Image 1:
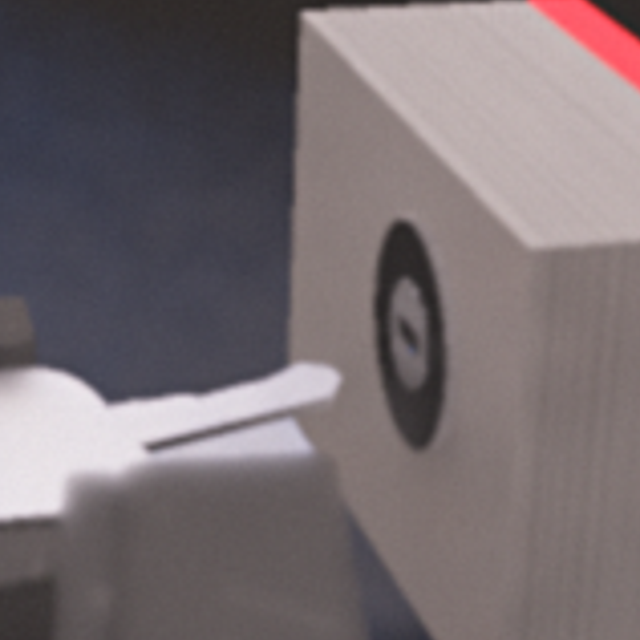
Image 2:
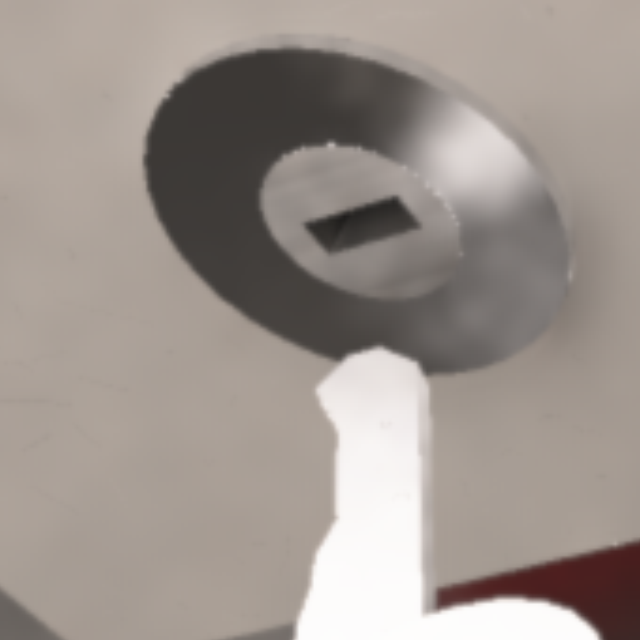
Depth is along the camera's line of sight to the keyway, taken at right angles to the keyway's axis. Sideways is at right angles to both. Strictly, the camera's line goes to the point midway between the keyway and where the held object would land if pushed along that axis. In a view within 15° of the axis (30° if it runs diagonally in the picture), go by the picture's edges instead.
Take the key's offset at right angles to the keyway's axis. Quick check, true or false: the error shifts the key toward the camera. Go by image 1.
False
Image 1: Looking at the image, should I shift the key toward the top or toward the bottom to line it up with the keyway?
Shift it toward the top of the image.
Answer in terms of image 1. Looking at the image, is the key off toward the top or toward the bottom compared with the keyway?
It's off toward the bottom of the image.
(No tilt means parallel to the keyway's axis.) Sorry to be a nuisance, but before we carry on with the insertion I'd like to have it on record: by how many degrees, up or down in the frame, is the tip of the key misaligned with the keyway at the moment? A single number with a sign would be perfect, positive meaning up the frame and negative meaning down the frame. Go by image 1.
+7.5°
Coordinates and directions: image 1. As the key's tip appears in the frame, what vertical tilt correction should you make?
Tip tilted down
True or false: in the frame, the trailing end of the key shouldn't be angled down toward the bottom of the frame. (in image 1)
True
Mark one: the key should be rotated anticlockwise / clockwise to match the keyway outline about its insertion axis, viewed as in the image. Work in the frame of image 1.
anticlockwise
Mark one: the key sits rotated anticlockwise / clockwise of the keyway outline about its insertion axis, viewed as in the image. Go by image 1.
clockwise
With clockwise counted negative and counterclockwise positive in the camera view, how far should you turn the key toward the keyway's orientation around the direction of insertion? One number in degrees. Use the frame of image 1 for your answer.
+13.2°
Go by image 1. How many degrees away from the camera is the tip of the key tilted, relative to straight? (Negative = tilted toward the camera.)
17.6°
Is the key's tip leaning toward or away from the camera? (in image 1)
It's leaning away from the camera.
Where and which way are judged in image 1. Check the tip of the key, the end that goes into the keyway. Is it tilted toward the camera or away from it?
Away from it
